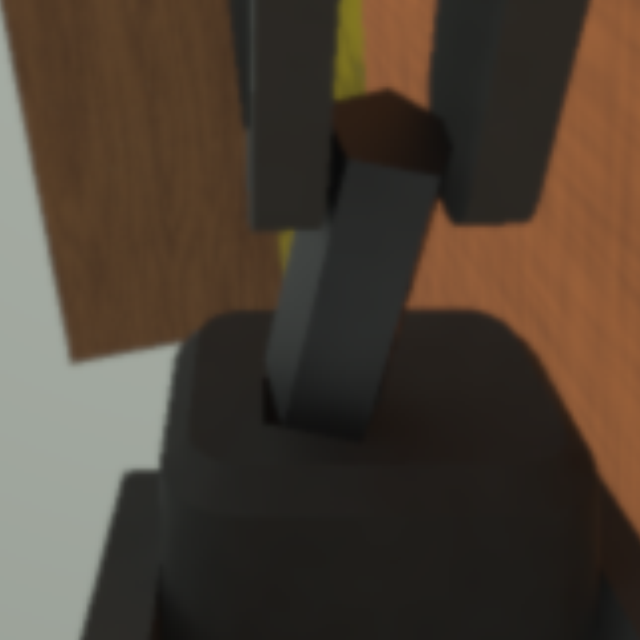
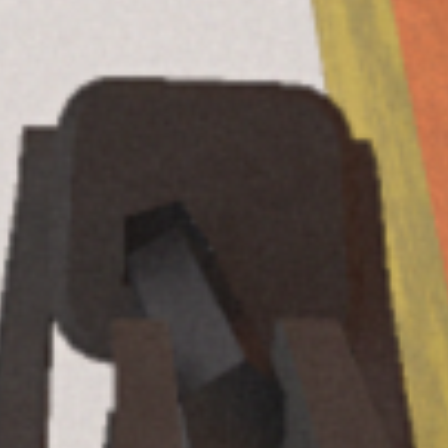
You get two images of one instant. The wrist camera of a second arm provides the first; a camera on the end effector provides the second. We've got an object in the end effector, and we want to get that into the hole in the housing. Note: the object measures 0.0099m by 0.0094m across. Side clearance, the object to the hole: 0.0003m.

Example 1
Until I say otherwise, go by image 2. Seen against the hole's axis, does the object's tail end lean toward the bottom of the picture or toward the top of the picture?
down
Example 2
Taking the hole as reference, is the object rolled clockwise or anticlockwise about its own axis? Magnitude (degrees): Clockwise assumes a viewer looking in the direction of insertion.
anticlockwise, 13 deg
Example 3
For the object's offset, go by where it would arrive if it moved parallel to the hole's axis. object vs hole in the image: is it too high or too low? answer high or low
low
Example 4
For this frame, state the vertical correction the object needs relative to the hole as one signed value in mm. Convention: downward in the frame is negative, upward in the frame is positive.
+2 mm
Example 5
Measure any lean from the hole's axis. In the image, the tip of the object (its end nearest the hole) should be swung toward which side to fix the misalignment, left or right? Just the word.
right
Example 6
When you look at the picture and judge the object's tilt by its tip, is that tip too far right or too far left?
The tip is too far left.
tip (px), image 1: (323, 388)
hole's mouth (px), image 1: (316, 399)
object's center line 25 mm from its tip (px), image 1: (390, 136)
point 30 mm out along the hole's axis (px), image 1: (313, 37)
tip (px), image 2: (170, 276)
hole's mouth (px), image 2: (165, 252)
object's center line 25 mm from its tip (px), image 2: (235, 421)
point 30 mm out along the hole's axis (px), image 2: (182, 270)
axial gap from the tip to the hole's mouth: 0.002 m
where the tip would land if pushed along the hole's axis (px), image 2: (169, 275)
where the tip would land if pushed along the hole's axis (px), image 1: (324, 414)
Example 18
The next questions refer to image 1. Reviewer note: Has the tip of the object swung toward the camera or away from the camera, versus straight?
The tip has swung 20° away from the camera.
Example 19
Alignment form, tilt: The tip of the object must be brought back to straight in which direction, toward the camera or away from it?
The tip must be brought back 20° toward the camera.
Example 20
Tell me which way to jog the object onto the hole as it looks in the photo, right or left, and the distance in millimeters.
Left, 1 millimeter
